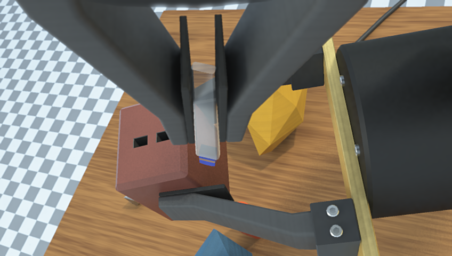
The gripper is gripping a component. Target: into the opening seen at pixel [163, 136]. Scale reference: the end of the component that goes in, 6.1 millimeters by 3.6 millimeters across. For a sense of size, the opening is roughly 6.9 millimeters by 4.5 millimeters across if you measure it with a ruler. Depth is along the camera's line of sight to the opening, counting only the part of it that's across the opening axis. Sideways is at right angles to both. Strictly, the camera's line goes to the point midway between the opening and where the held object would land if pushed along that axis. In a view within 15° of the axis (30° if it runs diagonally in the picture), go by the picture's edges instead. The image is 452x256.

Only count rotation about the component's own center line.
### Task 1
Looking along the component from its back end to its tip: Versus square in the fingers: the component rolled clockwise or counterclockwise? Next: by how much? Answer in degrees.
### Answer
17.3° clockwise

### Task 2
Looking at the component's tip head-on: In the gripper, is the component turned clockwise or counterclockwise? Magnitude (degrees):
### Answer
17.3° counterclockwise

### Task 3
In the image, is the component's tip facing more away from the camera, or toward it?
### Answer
Away
